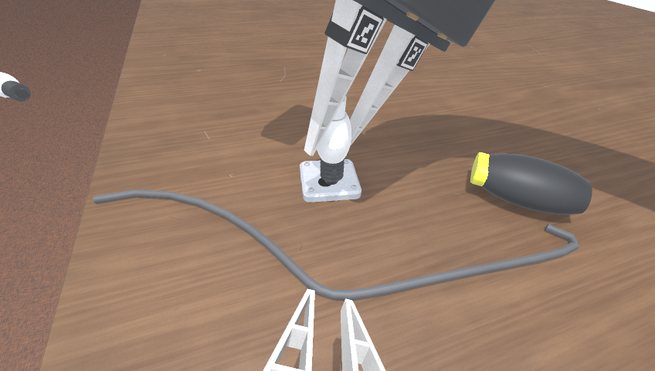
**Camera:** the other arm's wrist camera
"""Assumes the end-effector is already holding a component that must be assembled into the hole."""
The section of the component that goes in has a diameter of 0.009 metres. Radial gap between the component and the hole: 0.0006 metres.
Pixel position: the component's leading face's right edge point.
[338, 180]

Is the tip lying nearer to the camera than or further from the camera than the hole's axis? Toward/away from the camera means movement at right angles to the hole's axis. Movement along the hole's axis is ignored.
nearer

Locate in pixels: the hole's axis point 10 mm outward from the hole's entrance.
[325, 171]

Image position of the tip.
[331, 180]

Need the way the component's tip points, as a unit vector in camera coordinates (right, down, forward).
[-0.02, 0.74, 0.67]

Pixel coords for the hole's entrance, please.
[325, 181]

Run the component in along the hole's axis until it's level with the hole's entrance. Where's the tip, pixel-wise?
[330, 191]

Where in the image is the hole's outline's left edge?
[318, 181]

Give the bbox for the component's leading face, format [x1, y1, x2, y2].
[325, 176, 338, 184]

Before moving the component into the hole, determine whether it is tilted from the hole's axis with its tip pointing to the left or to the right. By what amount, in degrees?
1.8° right

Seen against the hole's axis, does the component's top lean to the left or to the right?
left

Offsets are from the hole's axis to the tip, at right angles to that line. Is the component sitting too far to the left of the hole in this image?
No

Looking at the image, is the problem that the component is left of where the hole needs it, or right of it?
It's right of it.

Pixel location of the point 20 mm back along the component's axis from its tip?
[332, 156]

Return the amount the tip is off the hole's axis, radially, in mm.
10
